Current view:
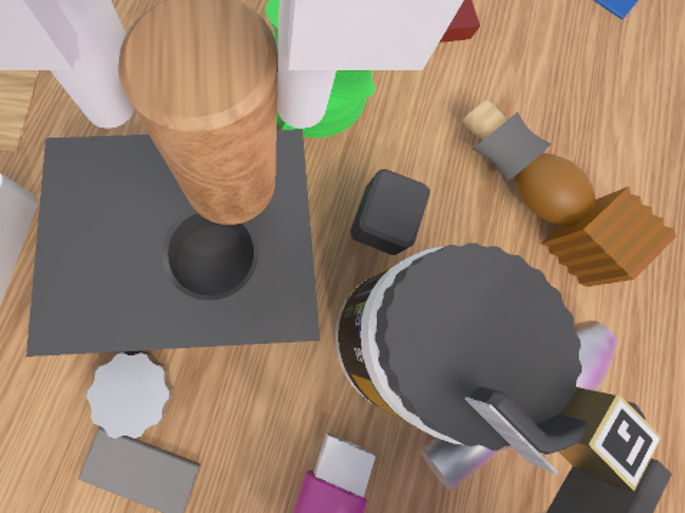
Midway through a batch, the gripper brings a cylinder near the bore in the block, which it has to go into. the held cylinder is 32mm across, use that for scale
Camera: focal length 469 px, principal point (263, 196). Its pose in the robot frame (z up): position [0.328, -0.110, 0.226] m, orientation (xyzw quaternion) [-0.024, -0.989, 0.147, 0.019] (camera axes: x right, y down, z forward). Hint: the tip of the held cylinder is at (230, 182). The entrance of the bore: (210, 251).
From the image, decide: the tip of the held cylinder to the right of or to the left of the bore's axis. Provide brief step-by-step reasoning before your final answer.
Leading end at (230, 182), bore at (210, 251)
Gap along the axis ≈ 25.5 mm
Pushed straight in, it lands at (232, 202)
Its miss has a component of 20.9 px right
Scale that way ≈ 2.5 px/mm
Offset = 20.9 / 2.5 = 8.4 mm
So: right

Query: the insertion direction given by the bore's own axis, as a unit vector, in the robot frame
[0.00, 0.00, -1.00]

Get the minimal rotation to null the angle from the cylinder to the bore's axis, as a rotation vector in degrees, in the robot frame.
[0, -3, 0]

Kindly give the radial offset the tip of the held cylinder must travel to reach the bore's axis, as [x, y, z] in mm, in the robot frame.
[9.4, 19.7, 0.0]

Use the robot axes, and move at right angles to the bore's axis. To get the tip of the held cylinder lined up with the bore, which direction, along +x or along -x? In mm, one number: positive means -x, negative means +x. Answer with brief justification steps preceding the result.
Move right ≈ -8.3 mm, along [-1.00, 0.05, 0.00]
Move toward the bottom of the picture ≈ 20.1 mm, along [0.05, 1.00, 0.00]
x: -8.3 × -1.0 + 20.1 × 0.05 = 9.3 mm
So: -9.3

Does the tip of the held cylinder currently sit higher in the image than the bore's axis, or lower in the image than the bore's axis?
higher

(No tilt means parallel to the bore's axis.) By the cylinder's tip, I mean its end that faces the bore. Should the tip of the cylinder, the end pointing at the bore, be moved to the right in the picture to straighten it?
No
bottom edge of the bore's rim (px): (209, 295)
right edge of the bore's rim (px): (253, 251)
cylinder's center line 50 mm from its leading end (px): (213, 118)
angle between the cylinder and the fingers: 1°
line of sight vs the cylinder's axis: 20°
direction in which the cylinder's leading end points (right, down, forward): [0.02, 0.30, 0.96]
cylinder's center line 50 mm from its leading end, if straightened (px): (222, 118)
